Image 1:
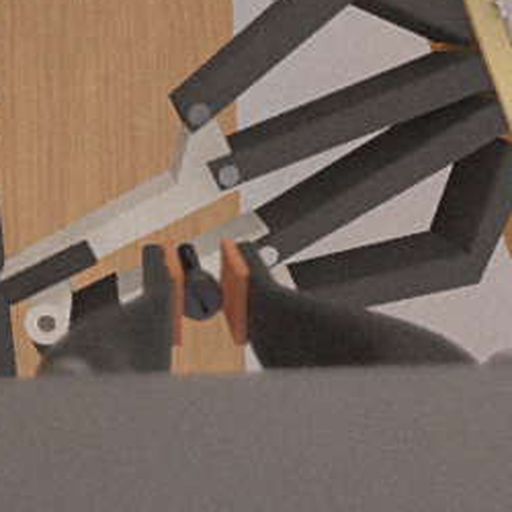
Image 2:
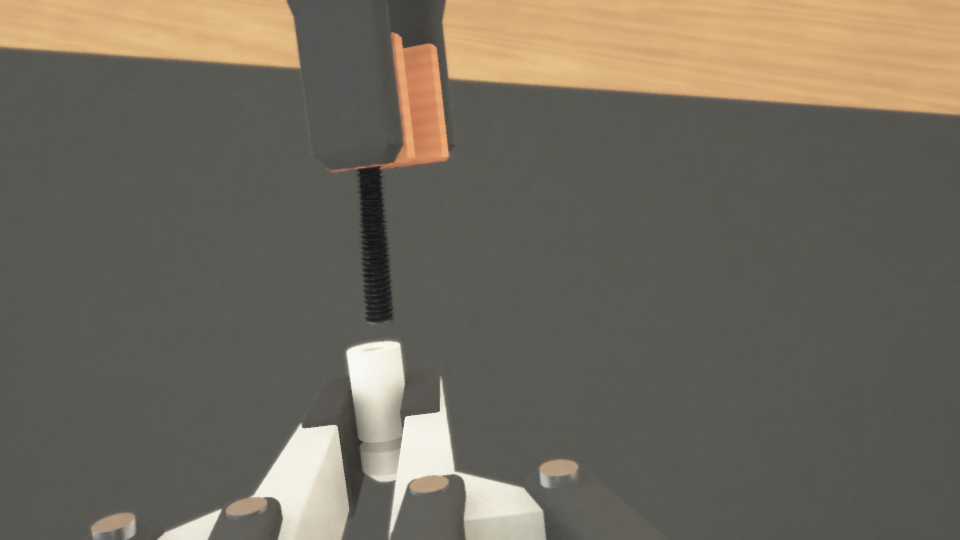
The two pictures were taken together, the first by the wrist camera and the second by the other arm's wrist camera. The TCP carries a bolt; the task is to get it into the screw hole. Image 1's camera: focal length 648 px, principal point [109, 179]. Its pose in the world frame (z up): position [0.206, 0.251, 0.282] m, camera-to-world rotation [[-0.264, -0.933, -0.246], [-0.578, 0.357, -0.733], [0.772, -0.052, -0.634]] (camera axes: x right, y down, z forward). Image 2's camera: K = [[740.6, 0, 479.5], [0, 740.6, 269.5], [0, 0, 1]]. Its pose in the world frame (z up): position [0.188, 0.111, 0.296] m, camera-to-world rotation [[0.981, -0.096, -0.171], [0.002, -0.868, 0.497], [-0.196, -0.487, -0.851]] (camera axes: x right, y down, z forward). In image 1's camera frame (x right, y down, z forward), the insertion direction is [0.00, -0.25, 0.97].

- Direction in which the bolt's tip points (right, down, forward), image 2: [0.05, 0.99, 0.12]
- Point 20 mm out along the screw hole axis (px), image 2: [359, 237]
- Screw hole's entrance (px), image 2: [373, 347]
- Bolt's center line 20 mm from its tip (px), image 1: [196, 288]
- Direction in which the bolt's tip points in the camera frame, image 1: [0.02, -0.19, 0.98]
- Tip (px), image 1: [185, 251]
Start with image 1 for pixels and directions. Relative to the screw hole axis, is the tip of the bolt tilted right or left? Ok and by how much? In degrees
Right, 1°
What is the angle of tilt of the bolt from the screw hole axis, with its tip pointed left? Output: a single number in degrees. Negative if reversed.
-1
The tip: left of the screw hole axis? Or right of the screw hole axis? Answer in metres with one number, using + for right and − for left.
0.0288
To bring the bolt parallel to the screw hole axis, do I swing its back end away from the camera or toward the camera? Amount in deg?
Away, 3°
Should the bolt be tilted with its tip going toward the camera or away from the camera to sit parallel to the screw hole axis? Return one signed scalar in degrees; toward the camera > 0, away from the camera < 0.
3
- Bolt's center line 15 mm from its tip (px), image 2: [372, 207]
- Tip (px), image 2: [379, 321]
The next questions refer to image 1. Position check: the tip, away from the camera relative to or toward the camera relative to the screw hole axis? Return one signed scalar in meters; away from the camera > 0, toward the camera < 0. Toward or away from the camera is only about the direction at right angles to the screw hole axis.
-0.0208
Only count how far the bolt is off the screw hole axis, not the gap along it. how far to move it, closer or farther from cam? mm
farther, 20.8 mm
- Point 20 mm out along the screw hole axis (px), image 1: [36, 373]
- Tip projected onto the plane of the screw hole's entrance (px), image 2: [389, 399]
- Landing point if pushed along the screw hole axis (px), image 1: [179, 234]
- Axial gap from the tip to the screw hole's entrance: 0.0106 m
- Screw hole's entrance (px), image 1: [46, 324]
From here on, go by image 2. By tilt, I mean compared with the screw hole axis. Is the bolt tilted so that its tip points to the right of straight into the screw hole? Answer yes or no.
no
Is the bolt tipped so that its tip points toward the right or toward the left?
Its tip points toward the left.
